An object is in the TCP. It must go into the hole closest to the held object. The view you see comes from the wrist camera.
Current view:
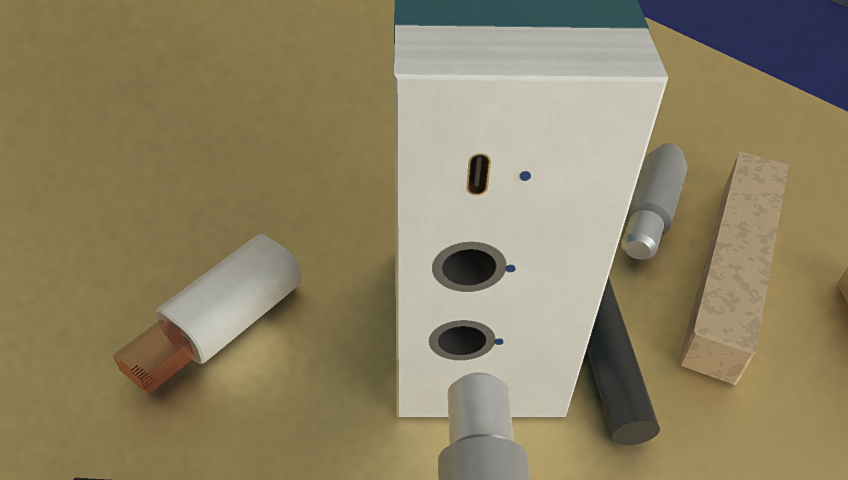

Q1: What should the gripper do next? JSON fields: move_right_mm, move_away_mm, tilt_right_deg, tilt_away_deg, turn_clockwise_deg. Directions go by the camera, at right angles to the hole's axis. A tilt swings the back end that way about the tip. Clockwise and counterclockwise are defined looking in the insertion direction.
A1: {"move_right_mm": 0.1, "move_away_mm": 0.0, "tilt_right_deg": 0, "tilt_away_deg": 0, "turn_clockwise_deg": 0}
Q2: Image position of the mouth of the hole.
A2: [469, 267]
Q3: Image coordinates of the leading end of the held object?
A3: [477, 384]
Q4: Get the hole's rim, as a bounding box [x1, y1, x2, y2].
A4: [442, 249, 496, 285]
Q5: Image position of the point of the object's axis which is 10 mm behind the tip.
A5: [481, 436]
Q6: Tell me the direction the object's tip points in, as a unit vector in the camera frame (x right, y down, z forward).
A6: [-0.01, -0.71, 0.70]
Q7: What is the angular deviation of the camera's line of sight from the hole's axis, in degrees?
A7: 48°
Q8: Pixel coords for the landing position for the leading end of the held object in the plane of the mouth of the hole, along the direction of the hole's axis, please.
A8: [468, 267]
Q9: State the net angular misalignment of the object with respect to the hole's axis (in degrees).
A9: 0°
